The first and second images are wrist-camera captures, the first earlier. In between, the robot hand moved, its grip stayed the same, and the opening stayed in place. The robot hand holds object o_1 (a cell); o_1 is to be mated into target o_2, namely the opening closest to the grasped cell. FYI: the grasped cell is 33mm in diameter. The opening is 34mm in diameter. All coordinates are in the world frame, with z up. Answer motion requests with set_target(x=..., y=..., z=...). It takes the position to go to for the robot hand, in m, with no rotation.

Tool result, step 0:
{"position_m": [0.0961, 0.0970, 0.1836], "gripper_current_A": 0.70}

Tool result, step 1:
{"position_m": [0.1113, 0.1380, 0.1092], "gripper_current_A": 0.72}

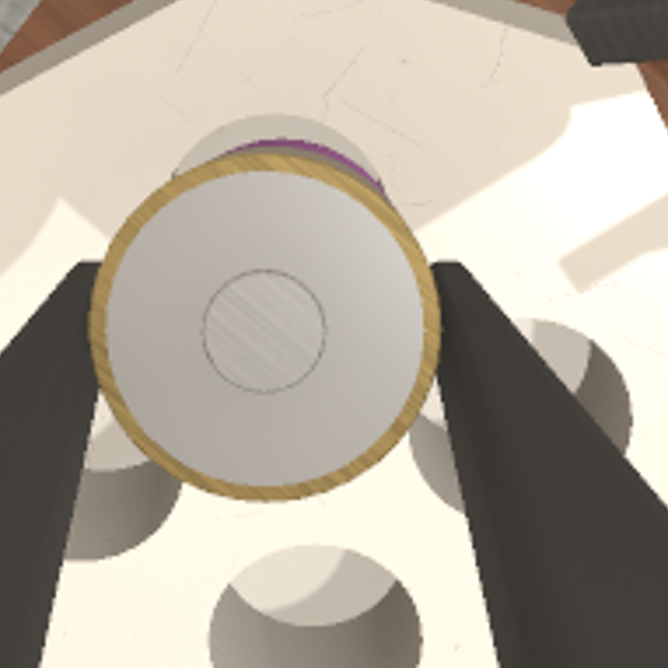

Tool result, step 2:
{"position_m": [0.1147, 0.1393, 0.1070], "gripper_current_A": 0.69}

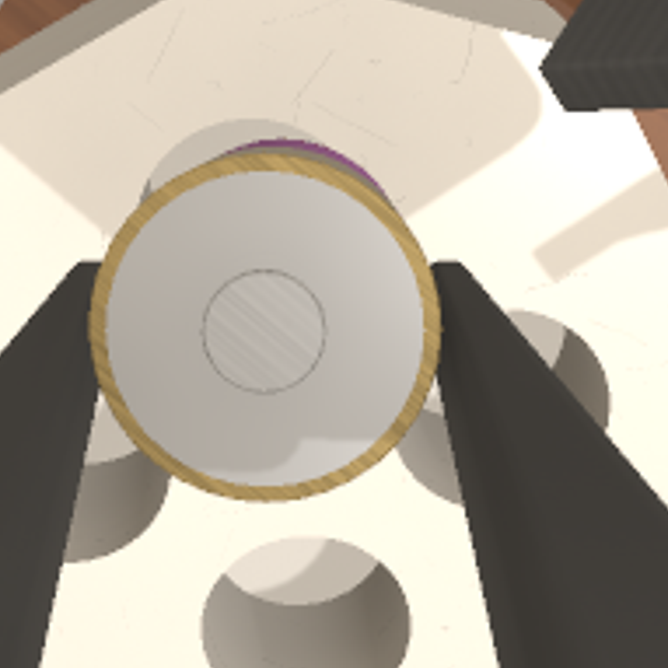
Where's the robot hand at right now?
[0.1147, 0.1393, 0.1070]

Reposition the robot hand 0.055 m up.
set_target(x=0.1147, y=0.1393, z=0.1620)

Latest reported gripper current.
0.69 A
